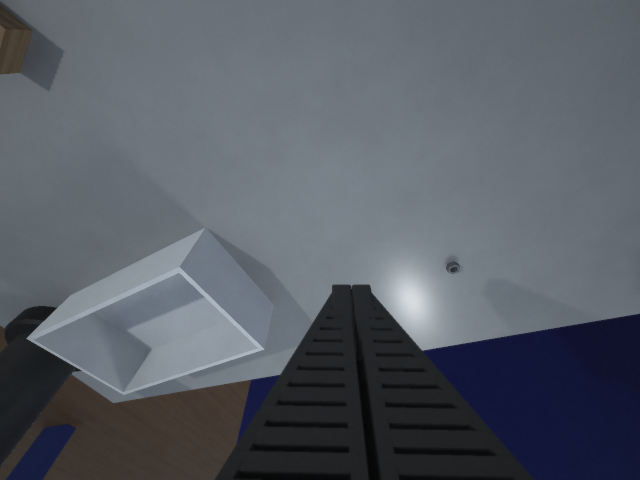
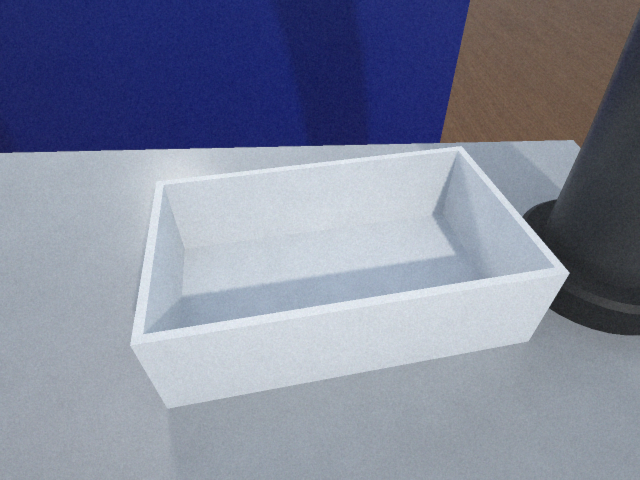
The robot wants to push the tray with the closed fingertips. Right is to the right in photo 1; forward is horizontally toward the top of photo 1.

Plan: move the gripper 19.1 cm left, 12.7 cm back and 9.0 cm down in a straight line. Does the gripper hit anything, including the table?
No.
